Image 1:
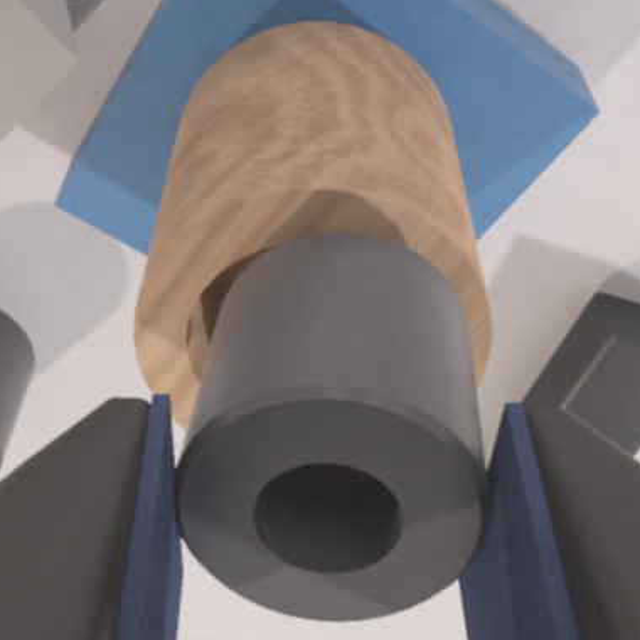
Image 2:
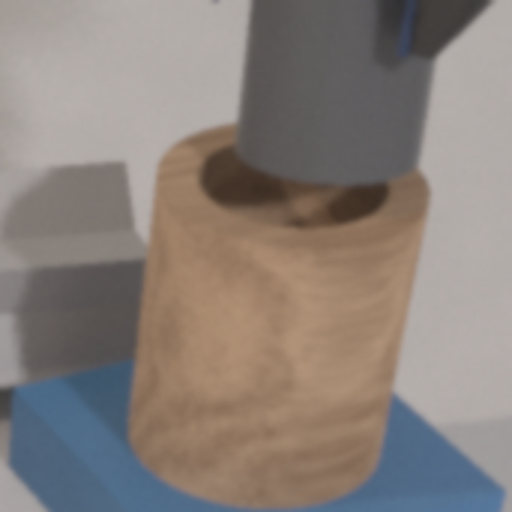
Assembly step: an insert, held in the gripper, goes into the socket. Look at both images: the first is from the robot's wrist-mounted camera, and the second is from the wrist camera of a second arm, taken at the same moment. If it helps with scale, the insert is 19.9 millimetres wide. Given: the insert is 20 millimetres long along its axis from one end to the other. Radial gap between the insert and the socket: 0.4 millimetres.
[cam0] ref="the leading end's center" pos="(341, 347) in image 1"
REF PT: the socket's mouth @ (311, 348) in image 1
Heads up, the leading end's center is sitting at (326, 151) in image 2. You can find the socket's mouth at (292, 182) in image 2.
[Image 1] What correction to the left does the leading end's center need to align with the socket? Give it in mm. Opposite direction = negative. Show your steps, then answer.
Leading end at (341, 347), socket at (311, 348)
Gap along the axis ≈ 3.0 mm
Pushed straight in, it lands at (341, 324)
Its miss has a component of 30.0 px to the right
Scale that way ≈ 12.26 px/mm
Offset = 30.0 / 12.26 = 2.4 mm
Answer: 2.4
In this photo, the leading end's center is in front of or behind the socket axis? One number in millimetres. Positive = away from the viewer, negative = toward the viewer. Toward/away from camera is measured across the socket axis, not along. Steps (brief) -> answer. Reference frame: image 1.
Image 1: leading end at (341, 347), socket at (311, 348)
Image 2: leading end at (326, 151), socket at (292, 182)
Let g be the gap along the axis, d the offset away from image 1's camera, and s the offset to the right in image 1
s ≈ 2.4 mm
In image 1 it looks -0.1 mm out along the axis: 0.62 g + 0.78 d - 0.02 s = -0.1
In image 2 it looks 3.4 mm out along the axis: 0.9 g - 0.42 d - 0.14 s = 3.4
Solving: g = 3.0 mm, d = -2.5 mm
Answer: -2.5
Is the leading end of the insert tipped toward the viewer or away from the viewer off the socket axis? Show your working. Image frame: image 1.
If it were straight, the insert would be seen about 39° from end-on
It's seen about 33° from end-on
Its rear end leans 39 - 33 = 6° toward the viewer, so its leading end points away from the viewer
Answer: away
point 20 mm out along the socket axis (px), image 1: (308, 534)
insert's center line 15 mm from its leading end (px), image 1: (331, 470)
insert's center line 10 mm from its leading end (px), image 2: (339, 57)
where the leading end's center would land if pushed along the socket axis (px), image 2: (322, 178)
